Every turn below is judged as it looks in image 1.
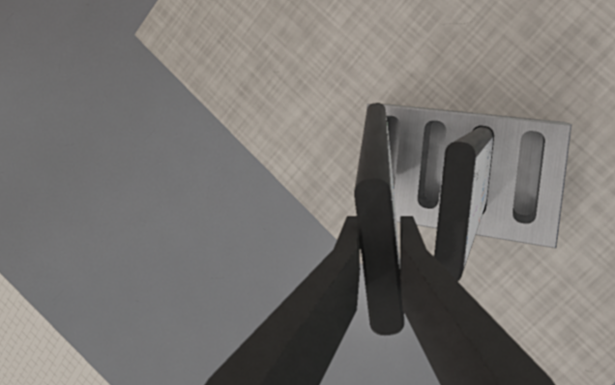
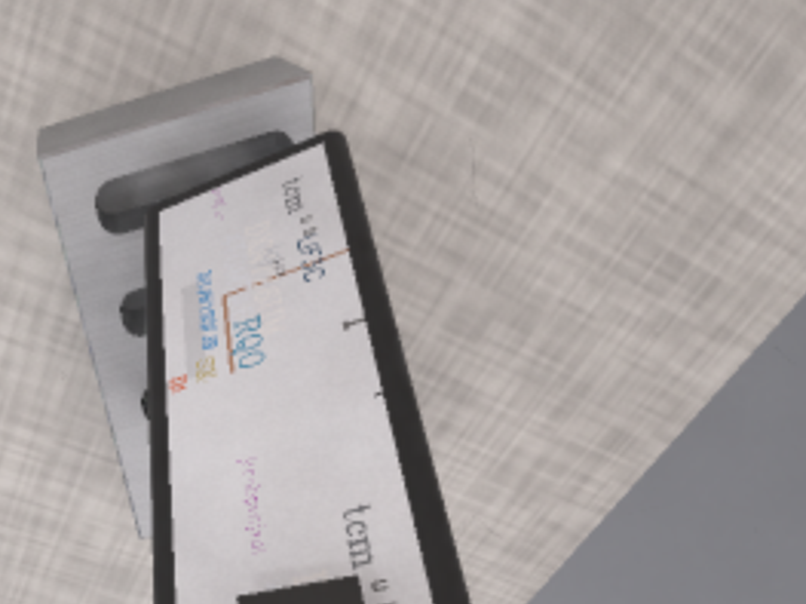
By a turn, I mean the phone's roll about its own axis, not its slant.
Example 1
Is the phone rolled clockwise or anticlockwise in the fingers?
anticlockwise
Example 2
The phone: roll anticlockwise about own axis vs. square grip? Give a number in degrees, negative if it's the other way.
+6
